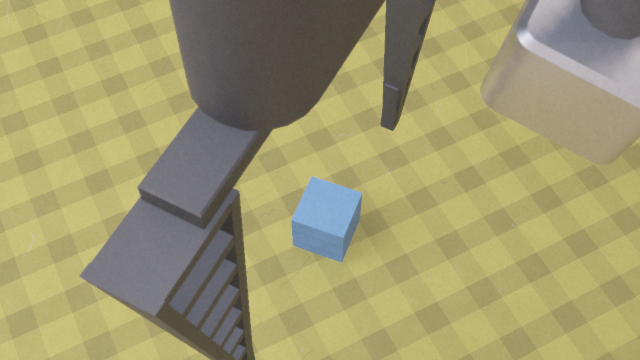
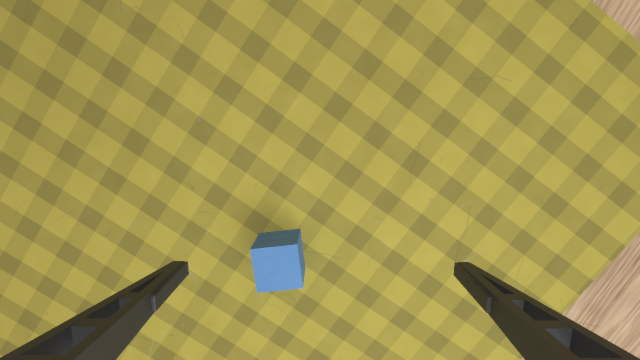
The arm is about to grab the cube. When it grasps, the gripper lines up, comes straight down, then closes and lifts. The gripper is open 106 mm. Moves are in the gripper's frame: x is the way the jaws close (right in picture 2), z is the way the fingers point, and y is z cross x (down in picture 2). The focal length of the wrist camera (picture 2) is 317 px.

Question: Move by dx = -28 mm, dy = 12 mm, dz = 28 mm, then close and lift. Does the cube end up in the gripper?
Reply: Yes.

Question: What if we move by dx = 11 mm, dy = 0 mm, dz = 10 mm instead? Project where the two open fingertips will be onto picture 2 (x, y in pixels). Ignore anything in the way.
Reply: (223, 256) and (469, 257)

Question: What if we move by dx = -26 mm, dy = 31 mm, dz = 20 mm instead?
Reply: (155, 308) and (376, 309)

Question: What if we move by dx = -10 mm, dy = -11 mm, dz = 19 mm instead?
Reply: (183, 226) and (416, 227)
